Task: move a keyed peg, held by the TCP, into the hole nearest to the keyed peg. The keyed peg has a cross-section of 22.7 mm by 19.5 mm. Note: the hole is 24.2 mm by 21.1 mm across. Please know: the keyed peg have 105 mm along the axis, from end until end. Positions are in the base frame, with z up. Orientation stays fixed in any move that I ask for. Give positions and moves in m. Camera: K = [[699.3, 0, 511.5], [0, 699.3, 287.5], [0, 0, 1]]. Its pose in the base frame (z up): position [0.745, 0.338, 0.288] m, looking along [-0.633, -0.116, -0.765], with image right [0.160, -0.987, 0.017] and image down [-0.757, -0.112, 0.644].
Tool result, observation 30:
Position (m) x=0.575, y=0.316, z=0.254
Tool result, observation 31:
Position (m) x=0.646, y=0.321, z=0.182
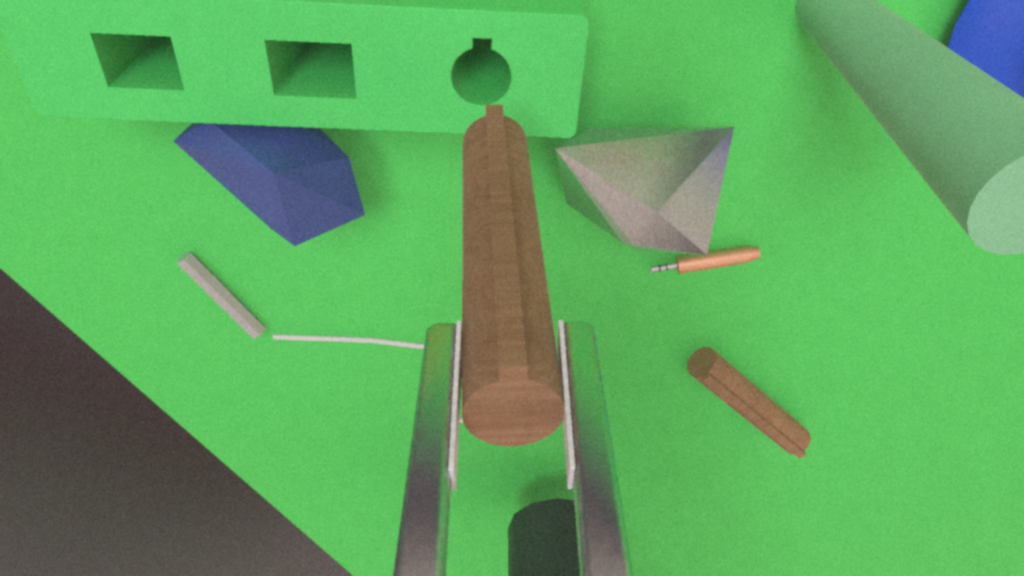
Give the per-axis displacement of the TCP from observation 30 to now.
x=0.071, y=0.005, z=-0.072
